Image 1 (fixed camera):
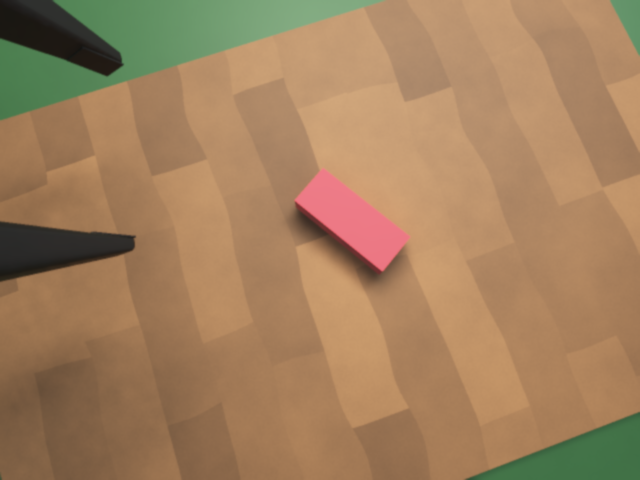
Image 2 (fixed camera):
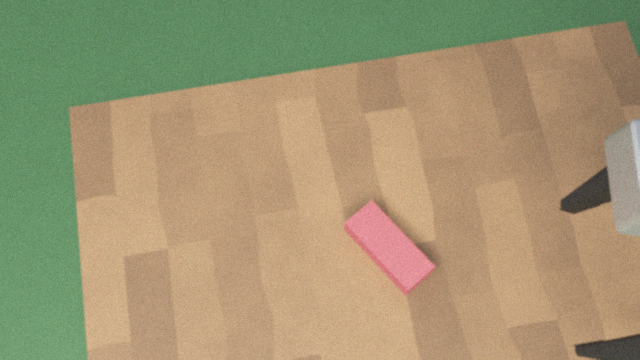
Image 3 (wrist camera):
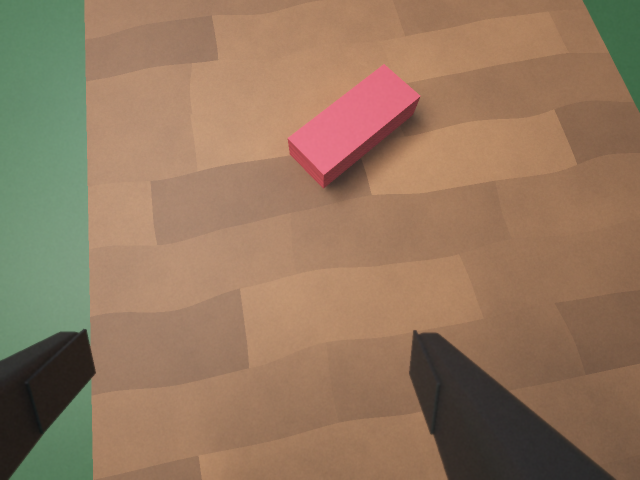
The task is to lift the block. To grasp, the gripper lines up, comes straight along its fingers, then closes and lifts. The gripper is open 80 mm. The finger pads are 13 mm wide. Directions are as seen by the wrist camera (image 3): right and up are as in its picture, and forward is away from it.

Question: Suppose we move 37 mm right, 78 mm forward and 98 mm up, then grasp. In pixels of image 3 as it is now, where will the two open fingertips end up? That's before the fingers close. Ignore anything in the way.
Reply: [276, 87] and [450, 88]

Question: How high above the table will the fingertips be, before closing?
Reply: 16 mm

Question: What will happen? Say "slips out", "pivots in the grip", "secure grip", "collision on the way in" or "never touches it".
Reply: slips out

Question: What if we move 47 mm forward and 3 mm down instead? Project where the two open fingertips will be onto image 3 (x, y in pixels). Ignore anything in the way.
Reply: [168, 321] and [380, 322]
